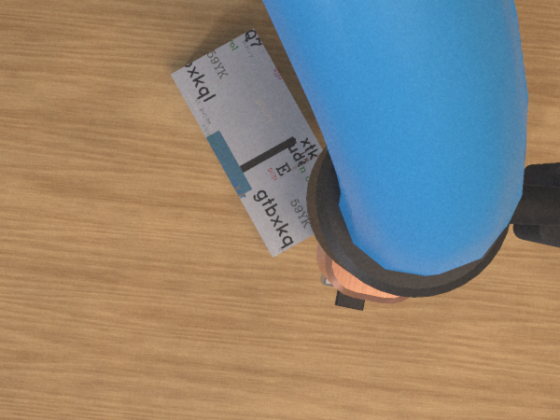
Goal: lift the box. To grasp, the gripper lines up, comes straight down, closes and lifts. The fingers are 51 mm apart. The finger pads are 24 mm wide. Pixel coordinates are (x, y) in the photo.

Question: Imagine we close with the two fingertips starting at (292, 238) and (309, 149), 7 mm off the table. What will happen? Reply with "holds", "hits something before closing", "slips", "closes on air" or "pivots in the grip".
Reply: hits something before closing
